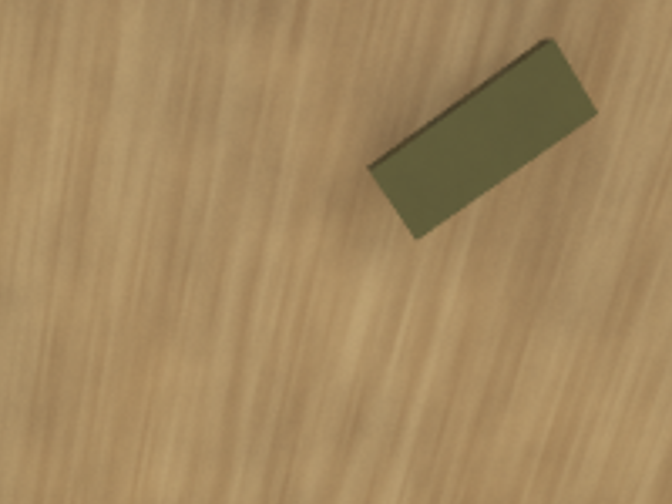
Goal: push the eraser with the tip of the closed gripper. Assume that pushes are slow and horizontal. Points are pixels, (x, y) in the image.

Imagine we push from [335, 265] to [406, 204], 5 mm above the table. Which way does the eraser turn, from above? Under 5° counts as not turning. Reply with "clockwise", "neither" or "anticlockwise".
neither
